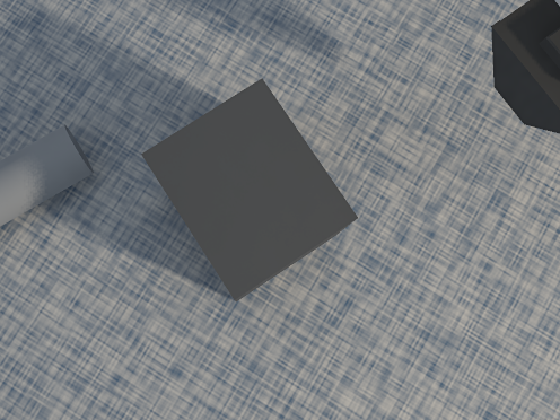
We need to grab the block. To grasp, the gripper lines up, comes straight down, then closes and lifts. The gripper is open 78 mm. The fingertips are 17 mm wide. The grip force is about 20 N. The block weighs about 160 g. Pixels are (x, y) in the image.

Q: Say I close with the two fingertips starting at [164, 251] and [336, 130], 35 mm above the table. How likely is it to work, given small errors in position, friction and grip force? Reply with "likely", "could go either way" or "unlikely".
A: likely
